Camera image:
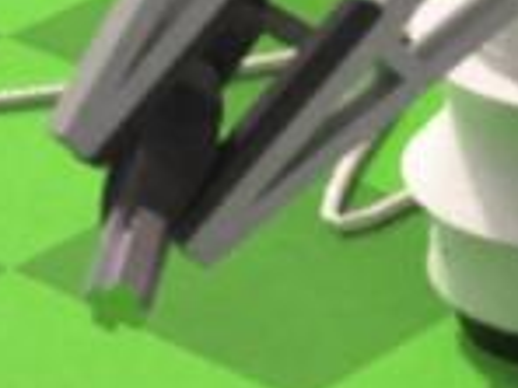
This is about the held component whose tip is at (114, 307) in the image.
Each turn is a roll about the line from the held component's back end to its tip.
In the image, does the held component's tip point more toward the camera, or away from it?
toward
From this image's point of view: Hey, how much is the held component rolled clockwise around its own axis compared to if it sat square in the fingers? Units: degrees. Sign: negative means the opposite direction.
-16
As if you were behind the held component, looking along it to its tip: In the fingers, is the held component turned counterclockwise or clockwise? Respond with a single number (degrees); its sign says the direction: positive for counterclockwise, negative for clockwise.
-16
